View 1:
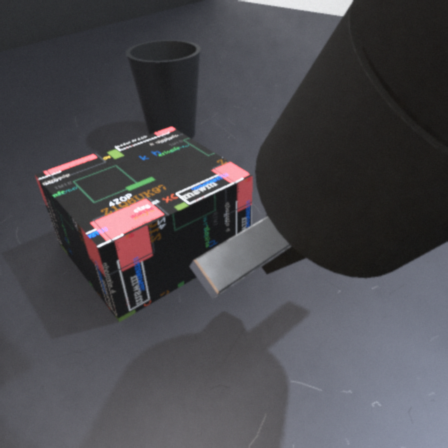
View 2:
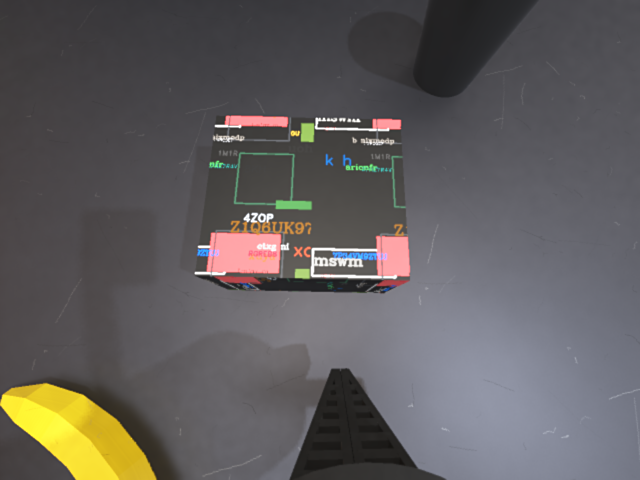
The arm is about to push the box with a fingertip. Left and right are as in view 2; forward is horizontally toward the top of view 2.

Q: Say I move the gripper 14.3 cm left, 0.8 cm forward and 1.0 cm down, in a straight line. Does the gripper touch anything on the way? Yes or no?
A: No

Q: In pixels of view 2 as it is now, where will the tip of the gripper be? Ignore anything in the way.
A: (47, 357)

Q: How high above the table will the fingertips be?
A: 2.6 cm
